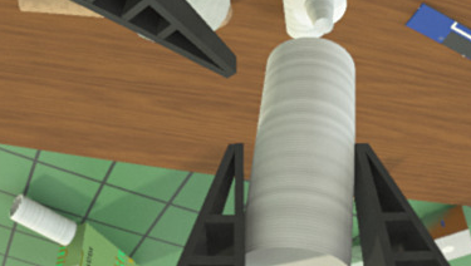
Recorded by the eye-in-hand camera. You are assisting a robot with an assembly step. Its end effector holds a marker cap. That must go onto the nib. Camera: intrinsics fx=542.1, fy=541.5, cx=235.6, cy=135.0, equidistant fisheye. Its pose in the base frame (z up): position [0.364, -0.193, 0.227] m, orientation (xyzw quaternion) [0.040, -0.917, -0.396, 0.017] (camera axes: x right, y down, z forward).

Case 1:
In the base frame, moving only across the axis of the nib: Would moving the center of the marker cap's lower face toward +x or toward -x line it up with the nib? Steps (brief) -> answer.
Move to the right ≈ 4.7 mm, along [-0.95, -0.32, 0.00]
Move further from the camera ≈ -3.8 mm, along [-0.32, 0.95, 0.00]
x: 4.7 × -0.95 + -3.8 × -0.32 = -3.2 mm
Answer: -x
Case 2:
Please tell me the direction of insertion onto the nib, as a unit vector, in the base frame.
[0.00, 0.00, -1.00]
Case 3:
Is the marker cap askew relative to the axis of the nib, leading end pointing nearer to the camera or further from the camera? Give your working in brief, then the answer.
If it were straight, the marker cap would be seen about 40° from end-on
It's seen about 45° from end-on
Its back end leans 45 - 40 = 5° further from the camera, so its leading end points nearer to the camera
Answer: nearer
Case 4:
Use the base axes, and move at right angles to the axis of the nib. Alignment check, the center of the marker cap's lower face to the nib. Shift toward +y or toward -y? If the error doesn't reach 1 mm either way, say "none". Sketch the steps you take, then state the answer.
Move to the right ≈ 4.7 mm, along [-0.95, -0.32, 0.00]
Move further from the camera ≈ -3.8 mm, along [-0.32, 0.95, 0.00]
y: 4.7 × -0.32 + -3.8 × 0.95 = -5.1 mm
Answer: -y
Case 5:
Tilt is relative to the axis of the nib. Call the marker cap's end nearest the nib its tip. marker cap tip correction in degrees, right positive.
-9
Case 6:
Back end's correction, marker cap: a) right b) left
a
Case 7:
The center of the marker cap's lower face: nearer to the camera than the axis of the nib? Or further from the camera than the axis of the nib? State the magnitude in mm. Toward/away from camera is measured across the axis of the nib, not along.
3.8 mm further
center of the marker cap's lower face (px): (310, 68)
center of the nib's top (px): (323, 25)
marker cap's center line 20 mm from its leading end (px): (305, 140)
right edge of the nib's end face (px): (333, 24)
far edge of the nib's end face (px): (325, 33)
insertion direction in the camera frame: [0.00, -0.73, 0.69]
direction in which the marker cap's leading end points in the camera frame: [0.14, -0.79, 0.60]
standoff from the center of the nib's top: 9.8 mm
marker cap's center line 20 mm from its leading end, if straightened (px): (320, 134)
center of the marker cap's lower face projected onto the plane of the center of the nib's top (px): (306, 42)
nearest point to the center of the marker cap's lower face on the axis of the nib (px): (329, 51)
